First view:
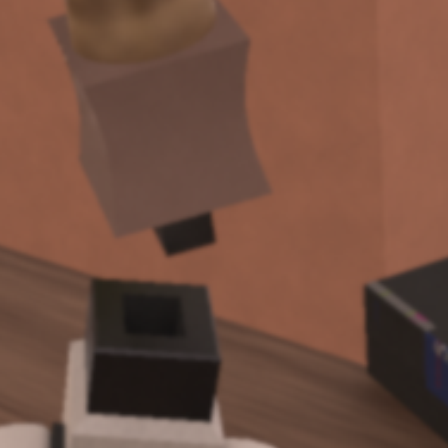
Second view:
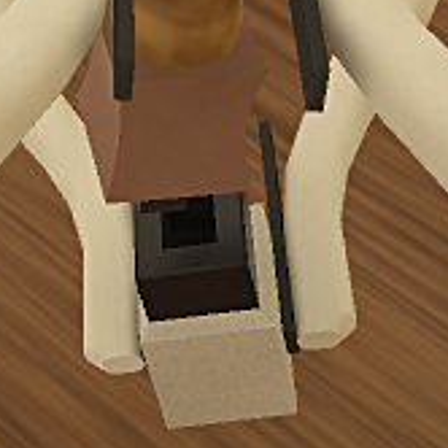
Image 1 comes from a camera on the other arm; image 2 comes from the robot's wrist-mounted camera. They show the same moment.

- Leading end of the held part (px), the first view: [182, 233]
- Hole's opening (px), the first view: [153, 315]
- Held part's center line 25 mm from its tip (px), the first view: [144, 33]
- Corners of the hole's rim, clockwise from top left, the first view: [122, 293], [180, 297], [186, 337], [125, 333]
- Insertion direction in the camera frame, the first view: [-0.04, 0.86, 0.50]
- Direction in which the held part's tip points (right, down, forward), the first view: [0.24, 0.81, 0.54]
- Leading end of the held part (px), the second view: [155, 189]
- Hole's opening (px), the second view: [187, 217]
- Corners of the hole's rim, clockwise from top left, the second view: [159, 193], [212, 185], [217, 242], [162, 249]
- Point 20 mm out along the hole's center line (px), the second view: [156, 106]
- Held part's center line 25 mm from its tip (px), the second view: [173, 26]
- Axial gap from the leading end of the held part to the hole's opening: 9 mm
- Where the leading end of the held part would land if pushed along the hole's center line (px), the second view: [170, 238]
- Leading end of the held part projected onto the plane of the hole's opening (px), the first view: [172, 303]
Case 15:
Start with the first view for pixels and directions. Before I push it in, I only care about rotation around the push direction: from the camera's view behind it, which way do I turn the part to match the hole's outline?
Clockwise
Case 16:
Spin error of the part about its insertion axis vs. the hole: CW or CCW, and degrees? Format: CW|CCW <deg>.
CCW 11
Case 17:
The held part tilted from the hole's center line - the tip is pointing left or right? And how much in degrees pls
Right, 15°
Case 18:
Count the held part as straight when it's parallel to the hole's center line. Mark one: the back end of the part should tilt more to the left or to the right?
right
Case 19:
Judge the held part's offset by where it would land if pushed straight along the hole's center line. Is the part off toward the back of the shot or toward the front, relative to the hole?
Toward the back
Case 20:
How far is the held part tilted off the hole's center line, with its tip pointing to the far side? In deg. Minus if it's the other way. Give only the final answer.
7
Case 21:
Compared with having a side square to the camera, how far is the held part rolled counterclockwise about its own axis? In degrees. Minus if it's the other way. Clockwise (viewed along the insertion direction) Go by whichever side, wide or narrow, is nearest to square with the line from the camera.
10
